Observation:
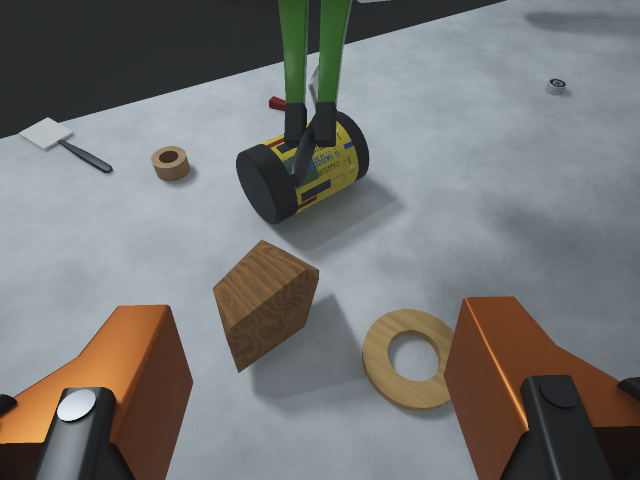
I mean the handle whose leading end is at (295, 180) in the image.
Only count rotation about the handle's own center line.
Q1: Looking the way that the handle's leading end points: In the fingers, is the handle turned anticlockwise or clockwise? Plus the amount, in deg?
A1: Clockwise, 13 deg
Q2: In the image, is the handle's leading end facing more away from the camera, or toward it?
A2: Toward
